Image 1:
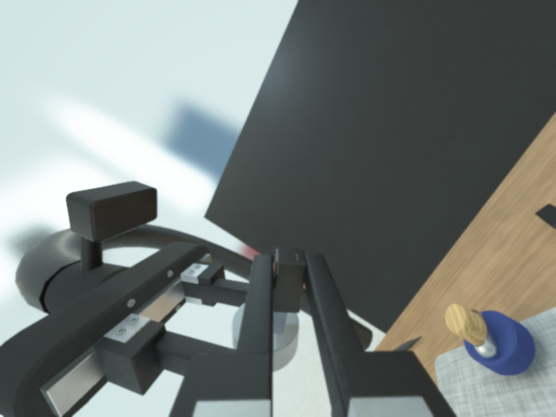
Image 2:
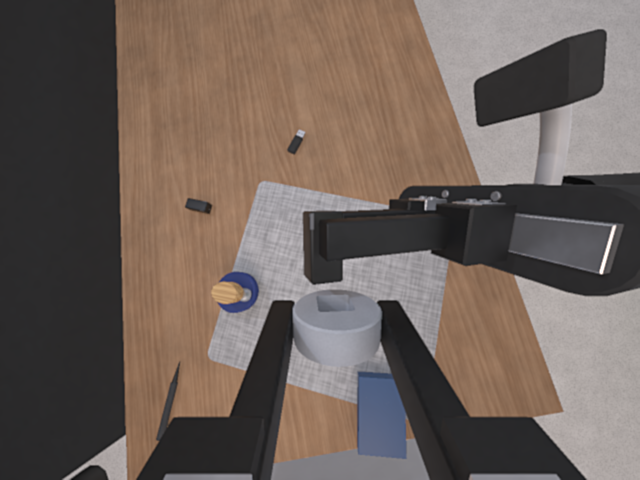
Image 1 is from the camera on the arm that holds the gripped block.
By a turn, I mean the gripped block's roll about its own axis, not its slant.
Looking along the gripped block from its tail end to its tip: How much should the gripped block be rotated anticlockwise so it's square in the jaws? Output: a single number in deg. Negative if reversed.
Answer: 0
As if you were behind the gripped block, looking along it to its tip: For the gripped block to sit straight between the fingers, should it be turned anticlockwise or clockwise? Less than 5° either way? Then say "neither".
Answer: neither
